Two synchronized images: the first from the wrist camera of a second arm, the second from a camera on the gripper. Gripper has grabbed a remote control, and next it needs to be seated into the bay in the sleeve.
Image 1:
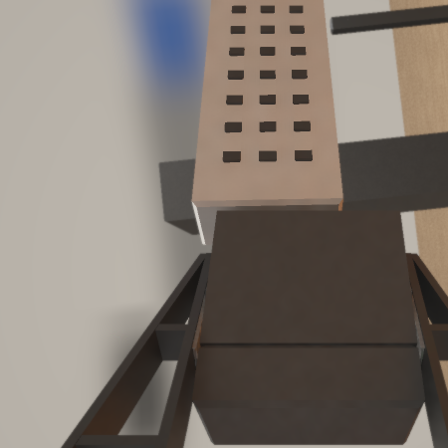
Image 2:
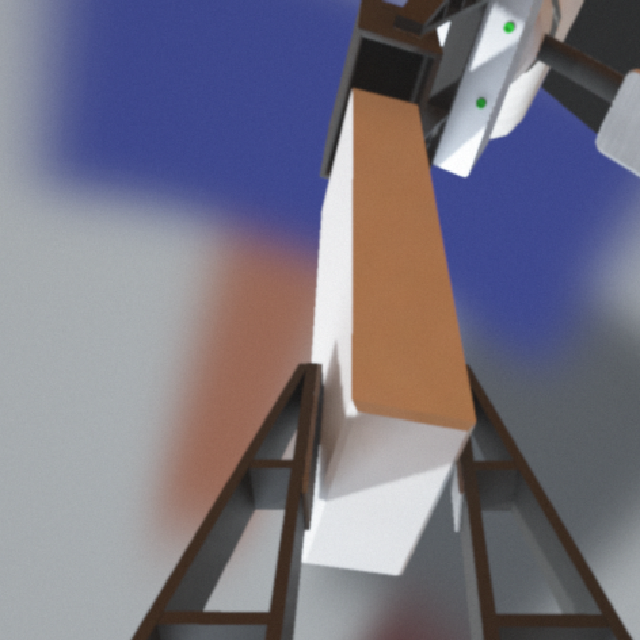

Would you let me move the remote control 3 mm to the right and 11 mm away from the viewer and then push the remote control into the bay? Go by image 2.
No. That move goes the wrong way. Swing the remote control's tail end 2° to the left and 3° toward the viewer, pivoting on its tip. Move the remote control 3 mm to the right and 11 mm toward the viewer. Then push it straight in.
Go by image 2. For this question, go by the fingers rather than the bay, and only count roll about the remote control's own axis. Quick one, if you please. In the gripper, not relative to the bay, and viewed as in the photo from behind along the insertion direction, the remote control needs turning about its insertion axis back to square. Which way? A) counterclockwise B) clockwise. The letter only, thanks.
A
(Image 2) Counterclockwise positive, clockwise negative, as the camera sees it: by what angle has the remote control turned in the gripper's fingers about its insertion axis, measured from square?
-15°
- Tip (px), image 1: (269, 225)
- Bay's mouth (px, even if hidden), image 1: (308, 241)
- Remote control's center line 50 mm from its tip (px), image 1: (269, 106)
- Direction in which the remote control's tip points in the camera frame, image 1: [0.04, 0.84, -0.54]
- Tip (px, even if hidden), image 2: (367, 158)
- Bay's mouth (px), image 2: (378, 118)
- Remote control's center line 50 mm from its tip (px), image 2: (370, 239)
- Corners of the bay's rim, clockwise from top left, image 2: (362, 36), (434, 59), (392, 190), (327, 172)
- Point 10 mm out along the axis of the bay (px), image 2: (378, 129)
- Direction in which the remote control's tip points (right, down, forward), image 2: [-0.03, -0.64, 0.77]
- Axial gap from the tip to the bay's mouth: 6 mm
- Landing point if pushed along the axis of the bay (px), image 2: (368, 152)
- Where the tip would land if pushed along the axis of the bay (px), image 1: (268, 241)
